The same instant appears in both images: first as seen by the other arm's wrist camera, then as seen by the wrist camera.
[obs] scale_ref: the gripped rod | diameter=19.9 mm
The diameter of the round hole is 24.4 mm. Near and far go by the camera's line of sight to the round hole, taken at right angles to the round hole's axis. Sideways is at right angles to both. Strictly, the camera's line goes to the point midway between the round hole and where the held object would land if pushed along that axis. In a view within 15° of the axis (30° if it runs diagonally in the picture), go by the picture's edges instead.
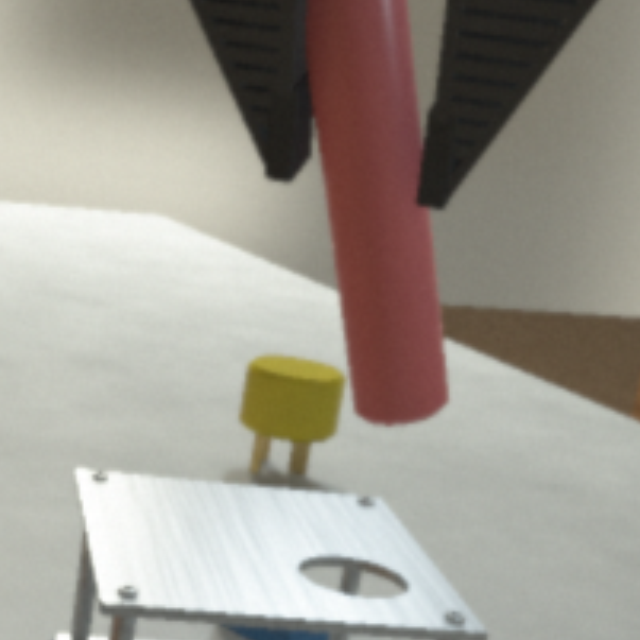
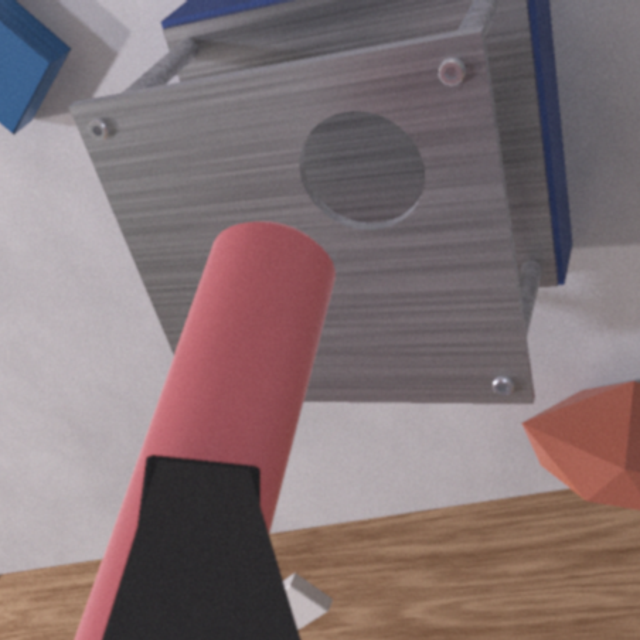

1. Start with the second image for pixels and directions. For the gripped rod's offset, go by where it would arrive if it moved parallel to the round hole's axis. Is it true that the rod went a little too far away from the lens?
No
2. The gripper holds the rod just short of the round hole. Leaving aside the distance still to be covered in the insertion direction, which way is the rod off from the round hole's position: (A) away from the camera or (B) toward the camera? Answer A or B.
B
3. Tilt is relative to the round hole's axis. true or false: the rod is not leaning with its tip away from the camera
true
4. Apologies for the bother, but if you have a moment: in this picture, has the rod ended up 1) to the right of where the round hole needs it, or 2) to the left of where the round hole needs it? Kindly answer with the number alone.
2
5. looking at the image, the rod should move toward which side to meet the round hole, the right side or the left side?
the right side
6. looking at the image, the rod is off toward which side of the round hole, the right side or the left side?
the left side
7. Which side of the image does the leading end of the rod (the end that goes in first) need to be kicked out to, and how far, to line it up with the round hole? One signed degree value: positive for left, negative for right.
-12°
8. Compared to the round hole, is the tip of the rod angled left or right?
Left.
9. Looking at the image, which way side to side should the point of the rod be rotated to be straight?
Right
